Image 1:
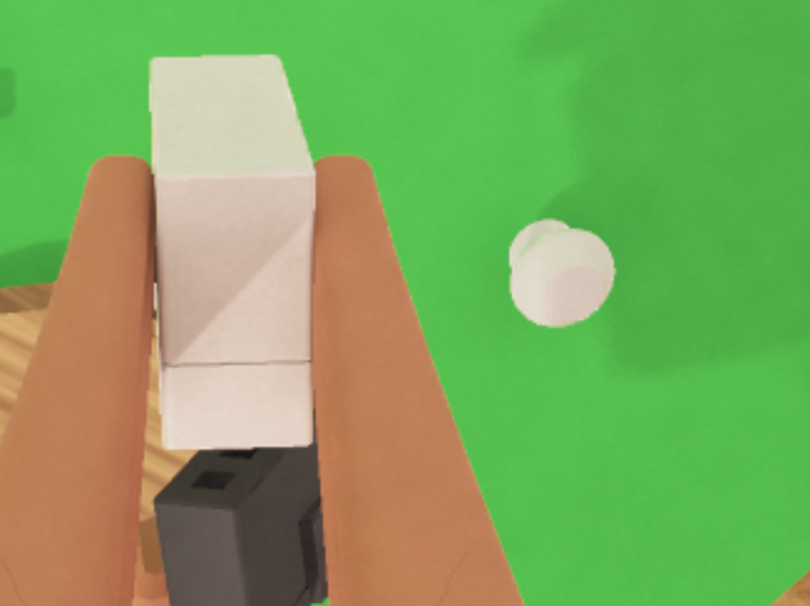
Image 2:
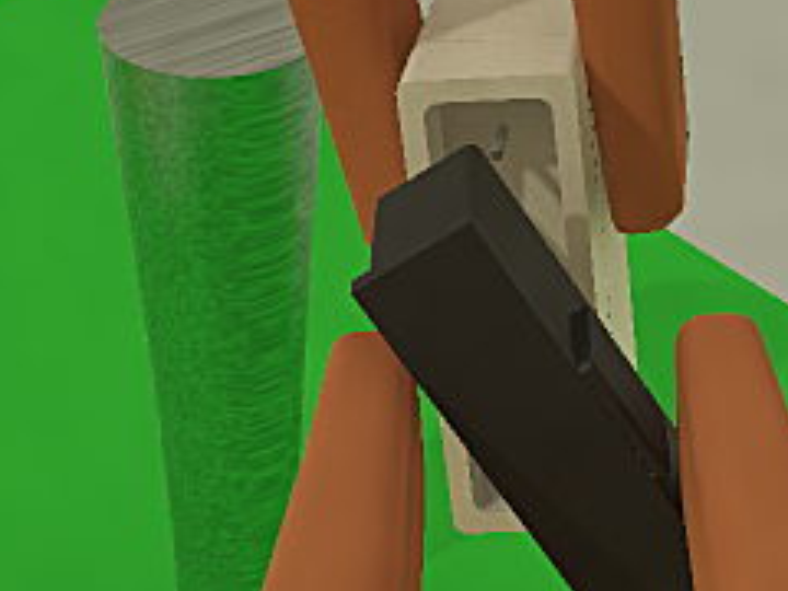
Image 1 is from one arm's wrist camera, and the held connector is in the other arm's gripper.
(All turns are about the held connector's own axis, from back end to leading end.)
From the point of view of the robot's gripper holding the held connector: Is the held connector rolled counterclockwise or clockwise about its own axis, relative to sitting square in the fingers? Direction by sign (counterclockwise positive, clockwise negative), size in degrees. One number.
+30.0
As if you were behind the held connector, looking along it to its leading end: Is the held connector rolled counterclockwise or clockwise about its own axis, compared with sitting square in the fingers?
counterclockwise
